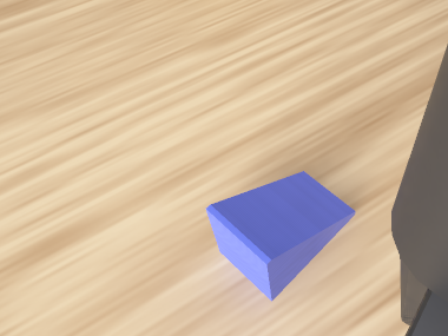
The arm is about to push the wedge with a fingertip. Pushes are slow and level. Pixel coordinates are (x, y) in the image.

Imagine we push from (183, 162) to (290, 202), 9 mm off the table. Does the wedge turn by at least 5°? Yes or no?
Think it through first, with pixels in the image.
In the image, it goes mostly right.
The center of mass is at (276, 230).
The push's line passes above the center of mass.
Pushing right, above the center of mass, turns it clockwise.
Answer: Yes
